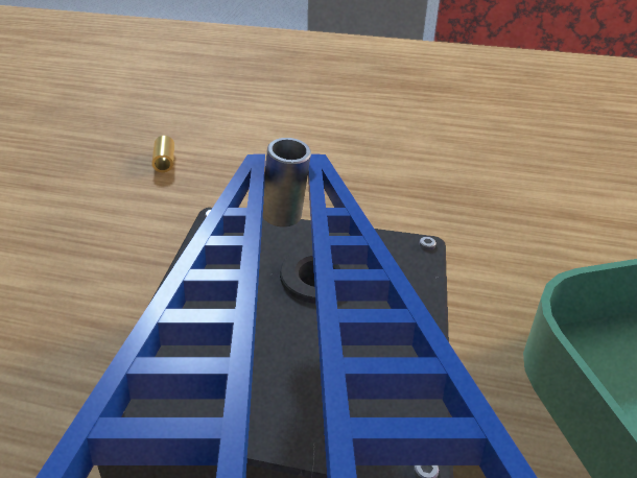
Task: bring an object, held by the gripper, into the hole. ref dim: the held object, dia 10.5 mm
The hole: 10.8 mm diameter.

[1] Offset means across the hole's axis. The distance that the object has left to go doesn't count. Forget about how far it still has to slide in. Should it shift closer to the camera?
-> No

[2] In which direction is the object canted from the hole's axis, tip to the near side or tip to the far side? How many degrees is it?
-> Far side, 4 deg

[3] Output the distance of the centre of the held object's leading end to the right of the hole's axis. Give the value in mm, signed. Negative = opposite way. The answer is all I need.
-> -9.9
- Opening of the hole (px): (317, 270)
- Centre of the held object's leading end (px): (281, 212)
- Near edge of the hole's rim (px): (318, 284)
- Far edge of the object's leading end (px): (282, 199)
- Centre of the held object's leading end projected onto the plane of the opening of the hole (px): (281, 275)
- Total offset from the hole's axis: 10.2 mm
